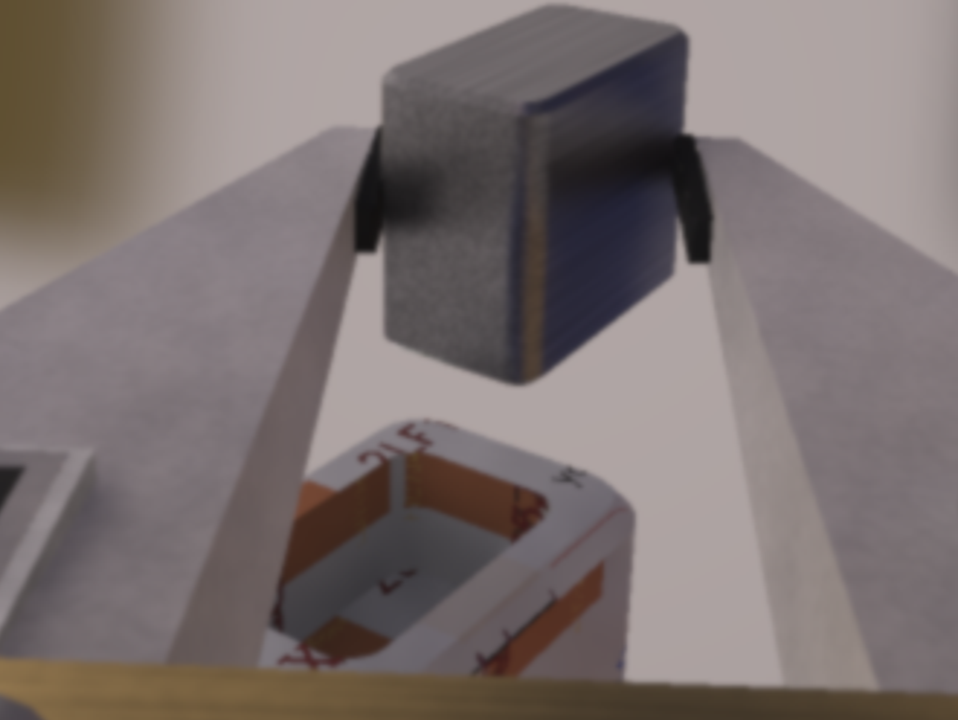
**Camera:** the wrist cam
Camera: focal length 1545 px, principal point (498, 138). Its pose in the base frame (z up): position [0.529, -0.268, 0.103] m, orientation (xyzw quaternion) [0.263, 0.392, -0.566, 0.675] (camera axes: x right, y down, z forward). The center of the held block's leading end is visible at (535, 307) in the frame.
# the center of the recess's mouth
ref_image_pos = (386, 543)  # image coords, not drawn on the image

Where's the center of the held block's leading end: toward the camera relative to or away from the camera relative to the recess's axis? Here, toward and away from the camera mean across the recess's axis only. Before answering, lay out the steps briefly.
Leading end at (535, 307), recess at (386, 543)
Gap along the axis ≈ 13.4 mm
Pushed straight in, it lands at (528, 450)
Its miss has a component of 97.3 px away from the camera
Scale that way ≈ 6.25 px/mm
Offset = 97.3 / 6.25 = 15.6 mm
Final answer: away
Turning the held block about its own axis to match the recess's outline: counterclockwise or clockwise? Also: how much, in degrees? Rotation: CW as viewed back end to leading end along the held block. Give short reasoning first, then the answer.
Across its leading end, its midline runs from (470, 288) to (604, 328)
Matched to the recess, that would run from (470, 288) to (604, 328)
So it's rolled about 0°
Final answer: 0°
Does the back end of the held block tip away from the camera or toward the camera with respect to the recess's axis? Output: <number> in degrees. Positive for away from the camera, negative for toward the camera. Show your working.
If it were straight, the held block would be seen about 67° from end-on
It's seen about 64° from end-on
Its back end leans 67 - 64 = 3° toward the camera, so its leading end points away from the camera
Final answer: -3
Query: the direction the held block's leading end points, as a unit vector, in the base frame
[0.99, -0.06, 0.12]
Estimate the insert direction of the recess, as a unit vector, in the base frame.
[0.99, 0.00, 0.11]
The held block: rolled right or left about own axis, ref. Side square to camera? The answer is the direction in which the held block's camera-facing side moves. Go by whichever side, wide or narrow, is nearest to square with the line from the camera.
left
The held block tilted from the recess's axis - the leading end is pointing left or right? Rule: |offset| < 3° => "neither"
neither
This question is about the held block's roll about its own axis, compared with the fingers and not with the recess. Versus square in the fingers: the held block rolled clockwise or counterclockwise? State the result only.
clockwise
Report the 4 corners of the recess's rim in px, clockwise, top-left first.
(186, 589), (408, 445), (565, 502), (358, 669)
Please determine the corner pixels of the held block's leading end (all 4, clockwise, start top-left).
(384, 343), (544, 240), (672, 275), (524, 390)
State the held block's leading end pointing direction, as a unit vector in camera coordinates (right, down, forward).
[-0.02, 0.94, 0.34]
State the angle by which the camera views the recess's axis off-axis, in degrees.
58
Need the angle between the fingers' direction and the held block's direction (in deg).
90
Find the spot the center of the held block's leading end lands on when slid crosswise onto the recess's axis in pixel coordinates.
(390, 385)
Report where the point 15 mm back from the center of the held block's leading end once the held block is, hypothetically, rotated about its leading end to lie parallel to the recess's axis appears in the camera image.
(544, 137)
